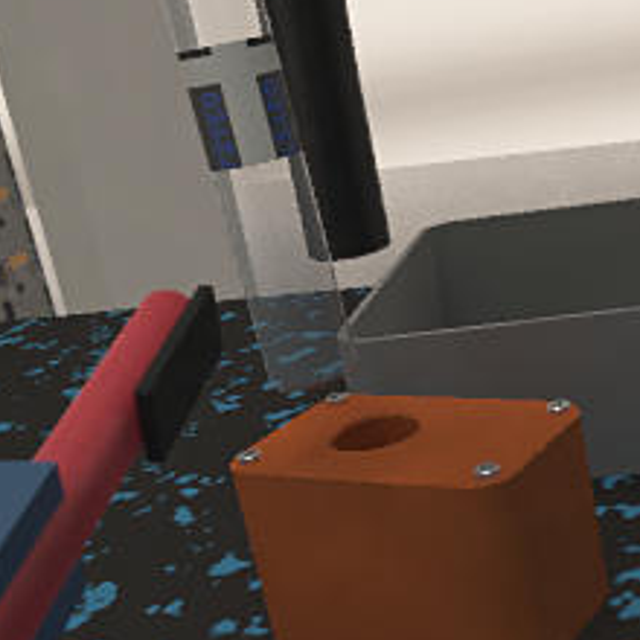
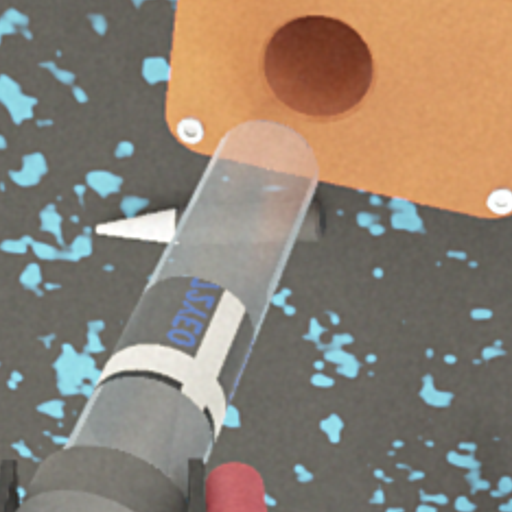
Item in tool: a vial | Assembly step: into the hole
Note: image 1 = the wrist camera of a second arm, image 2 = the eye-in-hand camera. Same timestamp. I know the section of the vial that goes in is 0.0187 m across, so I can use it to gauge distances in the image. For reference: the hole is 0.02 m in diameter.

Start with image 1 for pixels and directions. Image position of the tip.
(315, 377)
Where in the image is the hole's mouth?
(375, 431)
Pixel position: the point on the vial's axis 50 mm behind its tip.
(253, 147)
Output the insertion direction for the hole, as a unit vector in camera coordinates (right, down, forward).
[0.14, 0.94, 0.31]
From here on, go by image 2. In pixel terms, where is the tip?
(268, 164)
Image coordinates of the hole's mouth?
(317, 69)
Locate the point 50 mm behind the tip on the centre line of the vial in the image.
(189, 337)
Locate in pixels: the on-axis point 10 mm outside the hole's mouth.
(308, 98)
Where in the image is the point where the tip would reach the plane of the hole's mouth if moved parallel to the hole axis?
(284, 114)
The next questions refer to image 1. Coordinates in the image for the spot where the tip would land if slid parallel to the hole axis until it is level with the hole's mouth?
(332, 449)
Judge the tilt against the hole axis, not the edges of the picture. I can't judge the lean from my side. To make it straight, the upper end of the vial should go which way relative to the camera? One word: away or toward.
toward
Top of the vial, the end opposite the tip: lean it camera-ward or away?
Camera-ward
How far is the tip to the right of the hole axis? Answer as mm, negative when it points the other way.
-9.9
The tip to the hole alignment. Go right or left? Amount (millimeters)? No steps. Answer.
Right, 9.9 mm
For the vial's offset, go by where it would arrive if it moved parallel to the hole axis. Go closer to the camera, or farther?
Farther.
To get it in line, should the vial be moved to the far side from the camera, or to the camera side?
To the far side from the camera, 5.2 mm.
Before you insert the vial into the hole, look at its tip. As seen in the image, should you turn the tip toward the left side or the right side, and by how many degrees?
The left side, 2 degrees
